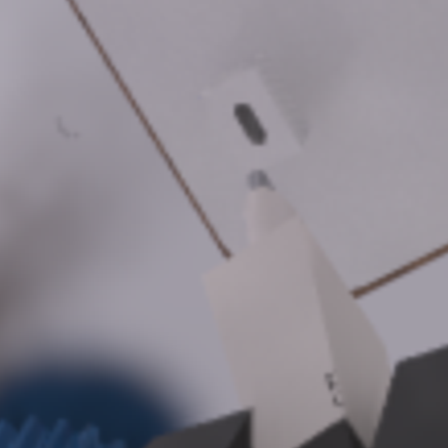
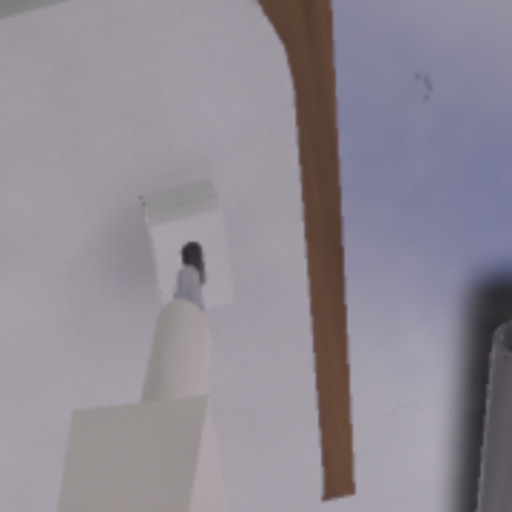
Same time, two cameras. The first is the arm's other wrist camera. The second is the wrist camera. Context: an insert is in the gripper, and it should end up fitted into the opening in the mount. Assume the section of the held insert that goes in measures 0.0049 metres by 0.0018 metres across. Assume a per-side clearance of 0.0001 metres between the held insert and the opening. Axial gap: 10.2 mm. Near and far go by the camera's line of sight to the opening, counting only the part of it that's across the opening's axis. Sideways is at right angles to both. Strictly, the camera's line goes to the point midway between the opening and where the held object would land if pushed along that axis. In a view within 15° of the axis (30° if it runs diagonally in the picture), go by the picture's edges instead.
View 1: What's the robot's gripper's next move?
Tilt the insert's tail end 12.0° left and 8.0° farther from the camera, pivoting on its tip. Shift the insert 4 mm left and 1 mm closer to the camera. Then slide it straight in.
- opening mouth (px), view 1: (250, 124)
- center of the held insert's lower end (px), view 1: (265, 189)
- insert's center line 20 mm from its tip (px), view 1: (285, 273)
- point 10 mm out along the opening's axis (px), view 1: (233, 162)
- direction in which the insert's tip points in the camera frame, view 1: [-0.17, -0.16, 0.97]
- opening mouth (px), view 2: (193, 265)
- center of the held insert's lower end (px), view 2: (191, 290)
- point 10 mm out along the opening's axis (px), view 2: (212, 322)
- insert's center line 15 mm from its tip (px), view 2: (175, 386)
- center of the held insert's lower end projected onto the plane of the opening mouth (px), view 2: (173, 232)
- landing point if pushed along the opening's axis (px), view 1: (280, 149)
